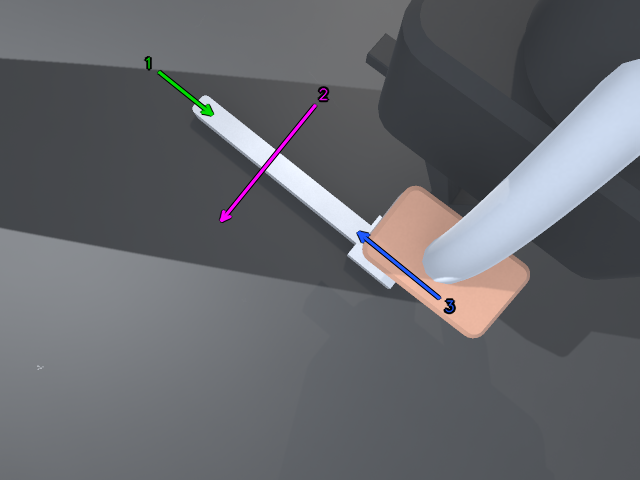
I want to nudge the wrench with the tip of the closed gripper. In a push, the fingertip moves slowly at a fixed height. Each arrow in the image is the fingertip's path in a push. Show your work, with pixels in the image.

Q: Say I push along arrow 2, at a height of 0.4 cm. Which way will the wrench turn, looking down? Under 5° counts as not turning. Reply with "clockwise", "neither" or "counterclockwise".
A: Center of mass: (307, 191)
Path: (314, 105) to (221, 220)
Looking along the push, its line passes 3.0 cm right of the center of mass.
Pushing on the right turns it counterclockwise.
Answer: counterclockwise
